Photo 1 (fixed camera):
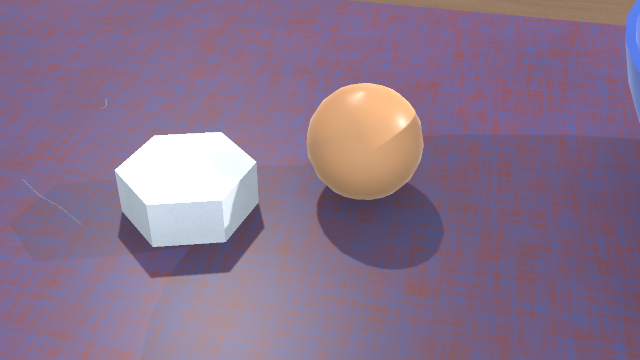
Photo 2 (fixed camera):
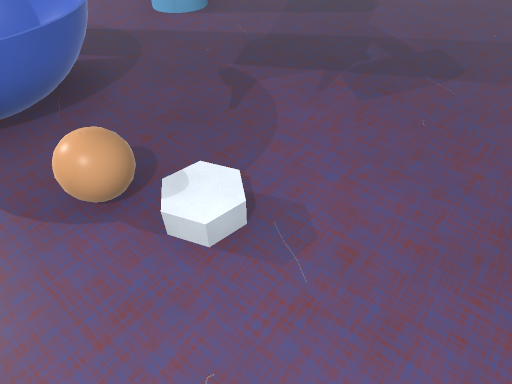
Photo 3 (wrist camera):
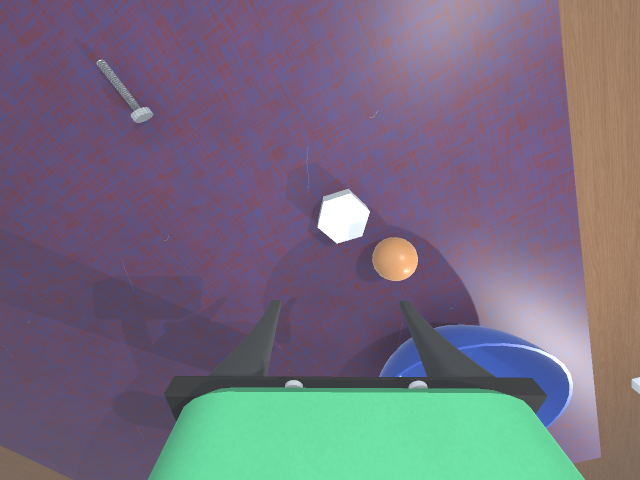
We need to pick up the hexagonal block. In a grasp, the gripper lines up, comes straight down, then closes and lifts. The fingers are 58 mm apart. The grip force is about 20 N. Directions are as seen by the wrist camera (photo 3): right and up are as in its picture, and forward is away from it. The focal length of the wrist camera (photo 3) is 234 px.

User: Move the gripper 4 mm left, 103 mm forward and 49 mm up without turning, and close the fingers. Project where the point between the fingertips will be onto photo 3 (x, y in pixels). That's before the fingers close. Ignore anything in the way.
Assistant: [326, 220]

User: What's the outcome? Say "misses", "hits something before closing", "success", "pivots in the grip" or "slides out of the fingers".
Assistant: hits something before closing
